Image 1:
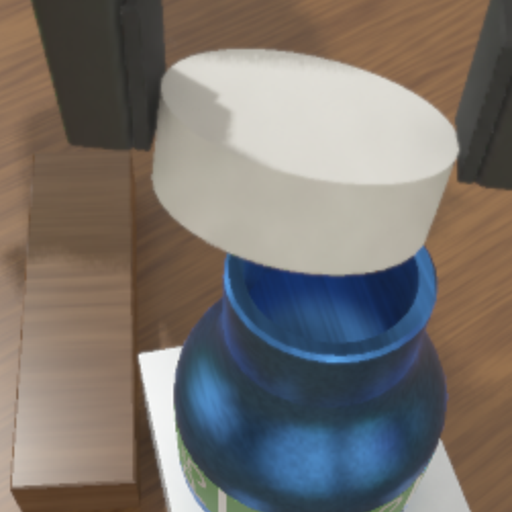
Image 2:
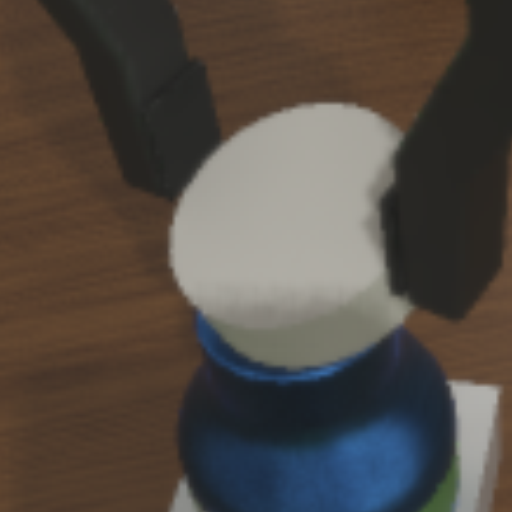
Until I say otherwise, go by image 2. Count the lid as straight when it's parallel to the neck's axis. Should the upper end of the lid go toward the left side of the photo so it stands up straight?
No

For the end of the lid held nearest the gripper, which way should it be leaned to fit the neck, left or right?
right

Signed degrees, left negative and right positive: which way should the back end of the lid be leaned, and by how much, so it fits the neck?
+16°

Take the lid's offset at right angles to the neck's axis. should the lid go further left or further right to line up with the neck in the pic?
further left

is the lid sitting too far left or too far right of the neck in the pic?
too far right

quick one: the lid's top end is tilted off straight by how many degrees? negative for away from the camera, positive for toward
+9°

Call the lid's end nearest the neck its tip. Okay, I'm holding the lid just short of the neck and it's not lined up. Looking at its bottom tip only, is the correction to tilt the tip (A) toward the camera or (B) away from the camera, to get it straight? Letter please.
A

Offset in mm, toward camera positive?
5.2 mm

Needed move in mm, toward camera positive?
-5.2 mm
